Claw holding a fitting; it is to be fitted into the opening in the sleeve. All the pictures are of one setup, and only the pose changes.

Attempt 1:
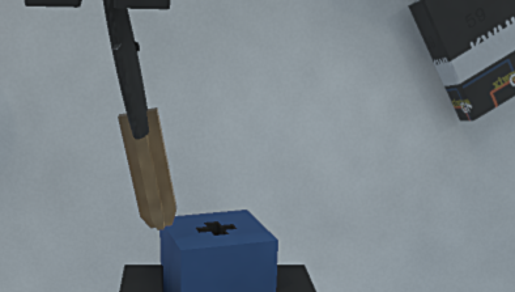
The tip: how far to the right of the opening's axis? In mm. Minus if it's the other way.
-9.1
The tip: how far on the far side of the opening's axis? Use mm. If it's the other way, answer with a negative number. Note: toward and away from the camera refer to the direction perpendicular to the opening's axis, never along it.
-4.8
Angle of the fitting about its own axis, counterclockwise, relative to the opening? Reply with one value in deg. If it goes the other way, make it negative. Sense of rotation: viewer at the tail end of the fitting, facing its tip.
-16

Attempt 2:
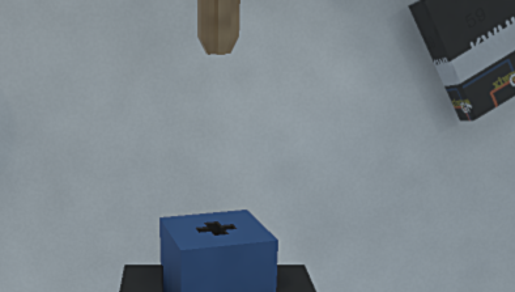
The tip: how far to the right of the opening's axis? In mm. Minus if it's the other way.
0.0
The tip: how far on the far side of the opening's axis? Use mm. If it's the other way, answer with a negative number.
0.0
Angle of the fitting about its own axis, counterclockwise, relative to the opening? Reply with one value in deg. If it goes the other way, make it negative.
0

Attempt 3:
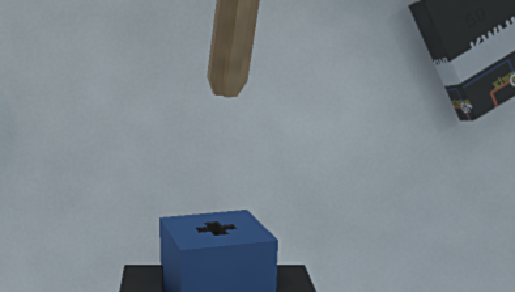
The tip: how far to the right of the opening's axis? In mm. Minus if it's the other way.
1.1
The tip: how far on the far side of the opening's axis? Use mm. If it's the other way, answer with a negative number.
-1.7
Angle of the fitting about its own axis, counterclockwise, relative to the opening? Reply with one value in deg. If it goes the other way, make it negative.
0

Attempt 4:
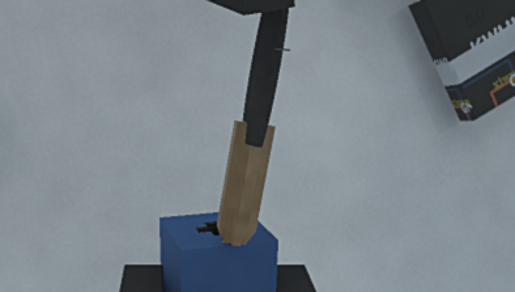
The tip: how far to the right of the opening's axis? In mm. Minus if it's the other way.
2.9
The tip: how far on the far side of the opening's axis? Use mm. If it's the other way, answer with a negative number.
-8.0
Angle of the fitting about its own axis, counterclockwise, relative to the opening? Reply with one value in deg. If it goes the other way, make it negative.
-4

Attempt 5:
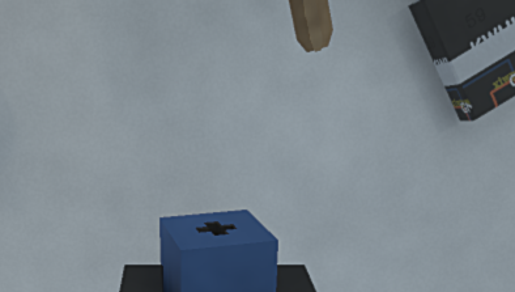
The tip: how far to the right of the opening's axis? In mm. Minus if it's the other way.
15.6
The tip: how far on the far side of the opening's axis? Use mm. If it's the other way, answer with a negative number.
13.8
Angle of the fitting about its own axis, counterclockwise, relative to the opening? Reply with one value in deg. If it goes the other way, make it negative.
-18

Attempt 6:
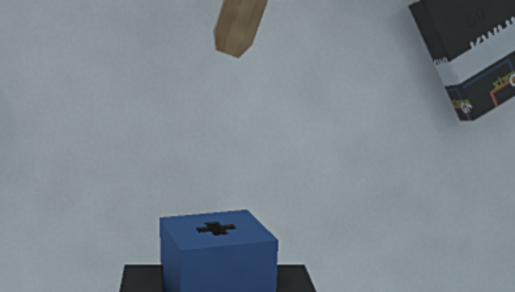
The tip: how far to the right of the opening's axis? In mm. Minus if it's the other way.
1.3
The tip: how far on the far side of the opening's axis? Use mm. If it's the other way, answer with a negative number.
-2.4
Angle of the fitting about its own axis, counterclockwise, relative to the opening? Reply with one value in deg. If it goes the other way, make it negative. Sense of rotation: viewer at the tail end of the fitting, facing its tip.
-9

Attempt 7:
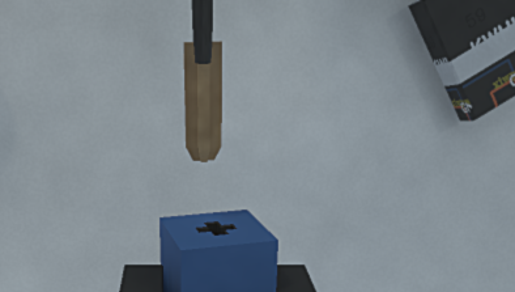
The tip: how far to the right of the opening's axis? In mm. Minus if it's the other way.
-2.2
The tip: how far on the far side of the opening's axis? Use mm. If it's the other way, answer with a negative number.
3.7
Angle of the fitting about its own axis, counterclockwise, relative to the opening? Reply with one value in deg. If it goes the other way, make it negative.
-12

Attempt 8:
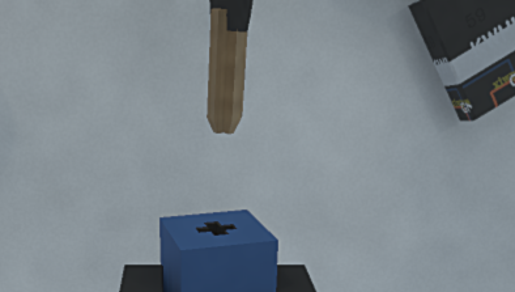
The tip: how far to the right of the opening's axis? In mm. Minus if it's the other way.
1.1
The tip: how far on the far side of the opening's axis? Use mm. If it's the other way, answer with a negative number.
3.4
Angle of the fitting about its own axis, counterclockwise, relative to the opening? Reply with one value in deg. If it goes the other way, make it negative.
22
